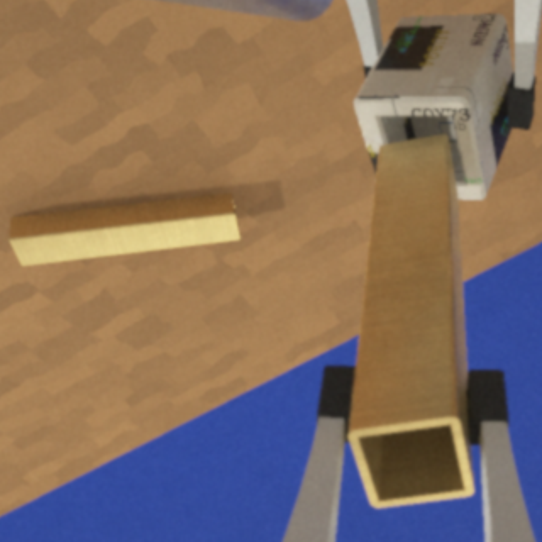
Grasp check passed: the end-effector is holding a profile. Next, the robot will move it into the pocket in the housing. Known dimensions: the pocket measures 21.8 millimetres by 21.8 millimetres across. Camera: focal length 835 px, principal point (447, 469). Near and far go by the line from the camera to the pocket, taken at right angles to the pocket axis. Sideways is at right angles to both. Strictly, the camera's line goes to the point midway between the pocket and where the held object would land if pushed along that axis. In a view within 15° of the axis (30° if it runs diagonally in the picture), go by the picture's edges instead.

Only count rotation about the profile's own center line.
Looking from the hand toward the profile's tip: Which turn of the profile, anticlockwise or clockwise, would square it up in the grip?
Clockwise
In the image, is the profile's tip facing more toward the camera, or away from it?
Away
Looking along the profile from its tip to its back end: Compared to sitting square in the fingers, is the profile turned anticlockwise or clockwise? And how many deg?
12° clockwise
